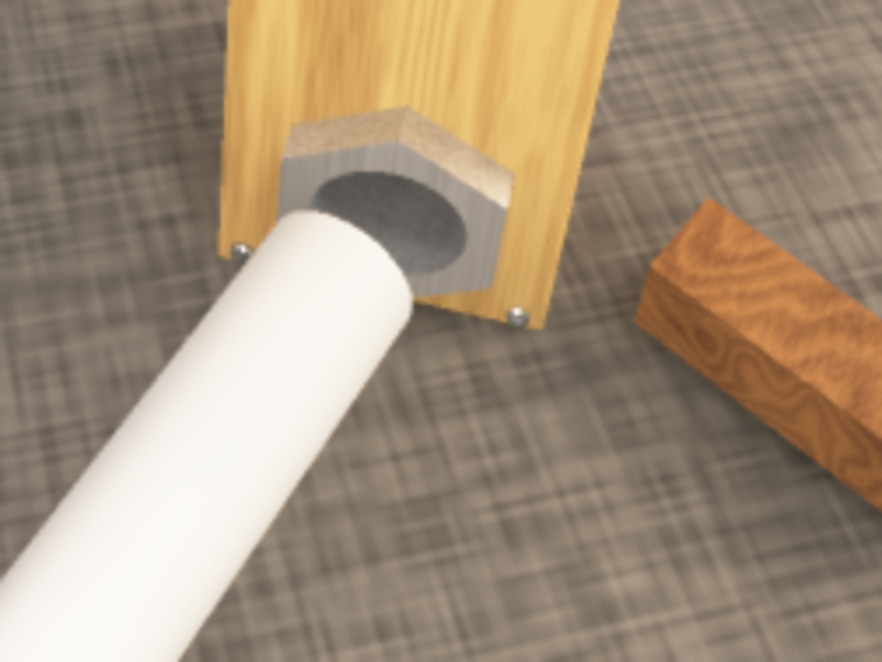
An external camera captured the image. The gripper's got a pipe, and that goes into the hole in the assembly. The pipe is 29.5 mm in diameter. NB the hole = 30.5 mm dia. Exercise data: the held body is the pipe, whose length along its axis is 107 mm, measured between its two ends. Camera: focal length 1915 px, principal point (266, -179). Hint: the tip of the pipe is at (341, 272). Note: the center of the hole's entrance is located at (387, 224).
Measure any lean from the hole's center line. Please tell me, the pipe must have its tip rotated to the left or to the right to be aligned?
To the left.

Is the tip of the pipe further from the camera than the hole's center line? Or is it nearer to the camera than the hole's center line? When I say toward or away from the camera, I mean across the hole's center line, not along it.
Nearer

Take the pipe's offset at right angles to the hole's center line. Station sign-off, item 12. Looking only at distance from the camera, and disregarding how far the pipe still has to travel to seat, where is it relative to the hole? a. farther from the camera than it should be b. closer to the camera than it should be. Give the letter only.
b

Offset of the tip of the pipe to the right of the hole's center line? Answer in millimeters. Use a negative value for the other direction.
-6.2

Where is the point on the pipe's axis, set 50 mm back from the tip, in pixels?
(191, 480)

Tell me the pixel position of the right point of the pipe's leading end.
(410, 313)

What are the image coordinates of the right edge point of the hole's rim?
(465, 246)

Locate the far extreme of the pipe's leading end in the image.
(331, 316)

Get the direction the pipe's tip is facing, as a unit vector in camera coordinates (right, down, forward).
[0.53, -0.54, 0.66]

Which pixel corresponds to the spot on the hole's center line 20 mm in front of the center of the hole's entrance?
(366, 310)

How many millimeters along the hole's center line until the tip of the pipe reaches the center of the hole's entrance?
15.4 mm

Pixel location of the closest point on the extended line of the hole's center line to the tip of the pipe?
(371, 290)

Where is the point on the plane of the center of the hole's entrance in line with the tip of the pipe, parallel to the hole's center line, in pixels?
(358, 207)
